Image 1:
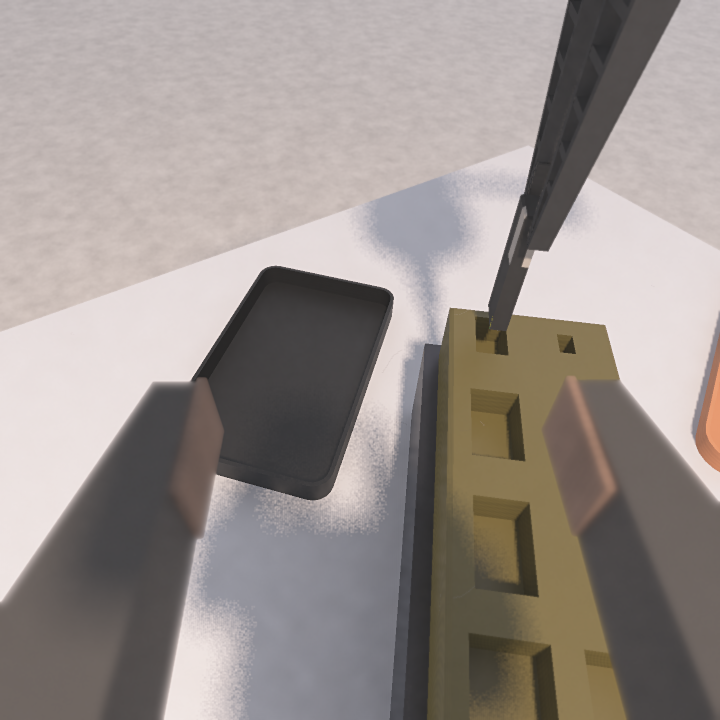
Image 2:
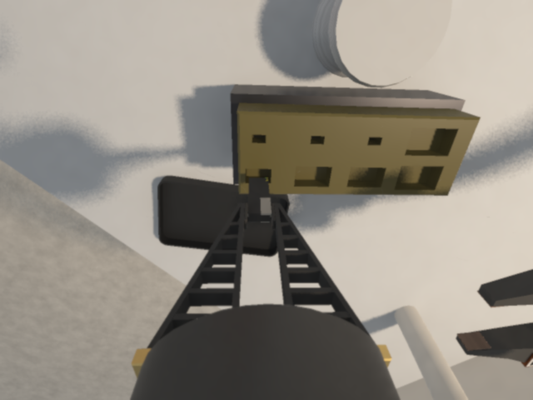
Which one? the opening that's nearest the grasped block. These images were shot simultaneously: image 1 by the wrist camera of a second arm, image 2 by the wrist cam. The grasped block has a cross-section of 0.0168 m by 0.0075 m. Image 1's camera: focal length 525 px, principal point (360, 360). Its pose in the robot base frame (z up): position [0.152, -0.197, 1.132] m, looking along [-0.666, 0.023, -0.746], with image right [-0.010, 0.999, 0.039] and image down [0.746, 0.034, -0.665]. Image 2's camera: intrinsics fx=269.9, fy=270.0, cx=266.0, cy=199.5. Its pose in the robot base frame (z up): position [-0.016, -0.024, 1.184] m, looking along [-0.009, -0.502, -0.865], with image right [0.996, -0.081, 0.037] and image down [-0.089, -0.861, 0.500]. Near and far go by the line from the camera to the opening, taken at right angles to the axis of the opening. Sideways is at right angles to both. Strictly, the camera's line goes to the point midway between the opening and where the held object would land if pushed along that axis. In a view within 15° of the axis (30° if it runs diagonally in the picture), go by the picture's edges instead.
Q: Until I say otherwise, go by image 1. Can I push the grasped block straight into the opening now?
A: Yes. It's lined up and straight, so push it straight in.
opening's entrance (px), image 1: (491, 335)
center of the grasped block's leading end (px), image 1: (496, 318)
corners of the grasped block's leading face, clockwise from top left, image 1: (489, 307), (502, 308), (503, 331), (491, 329)
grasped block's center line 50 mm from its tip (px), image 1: (526, 225)
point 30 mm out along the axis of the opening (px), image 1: (506, 286)
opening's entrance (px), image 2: (258, 176)
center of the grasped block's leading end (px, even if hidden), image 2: (258, 181)
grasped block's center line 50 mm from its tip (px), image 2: (259, 211)
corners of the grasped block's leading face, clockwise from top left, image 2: (250, 178), (267, 178), (266, 184), (250, 184)
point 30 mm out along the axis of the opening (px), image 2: (258, 191)
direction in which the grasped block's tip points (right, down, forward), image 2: [-0.04, -0.50, 0.86]
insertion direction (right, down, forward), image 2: [-0.04, -0.50, 0.86]
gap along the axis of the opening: 10.8 mm
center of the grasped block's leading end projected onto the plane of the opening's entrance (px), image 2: (258, 176)
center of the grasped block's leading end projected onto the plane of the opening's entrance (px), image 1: (491, 335)
